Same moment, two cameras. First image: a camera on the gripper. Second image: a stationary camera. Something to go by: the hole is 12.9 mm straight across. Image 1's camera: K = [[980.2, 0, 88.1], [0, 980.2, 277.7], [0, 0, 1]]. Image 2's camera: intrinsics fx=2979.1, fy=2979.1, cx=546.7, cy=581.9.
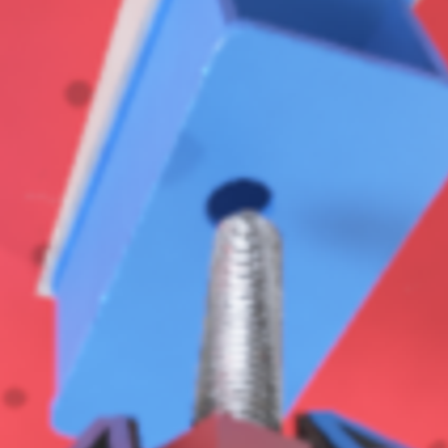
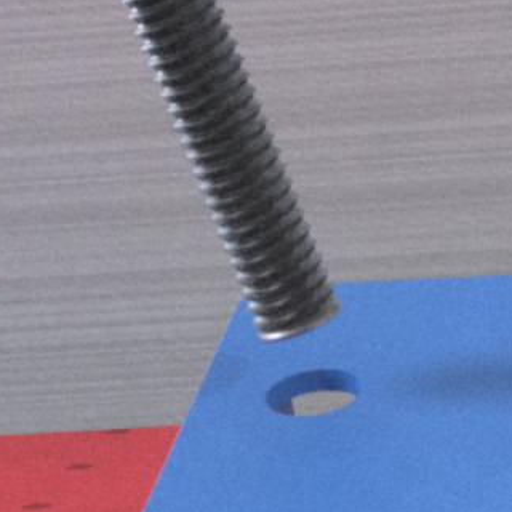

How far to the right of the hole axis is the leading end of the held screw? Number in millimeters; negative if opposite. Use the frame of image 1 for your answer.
0
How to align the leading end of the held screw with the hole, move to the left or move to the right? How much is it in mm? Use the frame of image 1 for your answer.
0 mm
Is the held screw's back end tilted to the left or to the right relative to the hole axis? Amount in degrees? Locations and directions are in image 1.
7° left
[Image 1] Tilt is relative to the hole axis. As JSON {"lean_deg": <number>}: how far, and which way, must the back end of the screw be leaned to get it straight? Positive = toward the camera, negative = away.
{"lean_deg": -14}
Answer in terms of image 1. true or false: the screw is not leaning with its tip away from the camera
false
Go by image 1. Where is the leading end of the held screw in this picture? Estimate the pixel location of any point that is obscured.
[248, 242]
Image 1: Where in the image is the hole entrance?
[239, 207]
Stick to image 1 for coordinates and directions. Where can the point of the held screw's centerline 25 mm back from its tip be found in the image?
[243, 316]
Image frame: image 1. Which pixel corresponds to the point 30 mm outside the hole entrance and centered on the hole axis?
[267, 321]
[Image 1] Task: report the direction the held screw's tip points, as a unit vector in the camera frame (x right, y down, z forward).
[0.17, -0.48, 0.86]
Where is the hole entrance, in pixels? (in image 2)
[313, 392]
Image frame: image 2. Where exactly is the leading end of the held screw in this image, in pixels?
[301, 324]
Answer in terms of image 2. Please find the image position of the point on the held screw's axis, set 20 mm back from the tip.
[244, 182]
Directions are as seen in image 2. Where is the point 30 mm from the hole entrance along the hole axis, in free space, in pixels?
[276, 184]
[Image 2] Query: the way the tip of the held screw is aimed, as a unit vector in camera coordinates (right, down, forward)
[0.33, 0.87, 0.35]
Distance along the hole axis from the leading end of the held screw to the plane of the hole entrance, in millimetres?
10 mm
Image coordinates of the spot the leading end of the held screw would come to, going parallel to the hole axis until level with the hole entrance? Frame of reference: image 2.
[313, 392]
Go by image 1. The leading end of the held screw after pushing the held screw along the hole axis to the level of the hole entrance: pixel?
[239, 206]
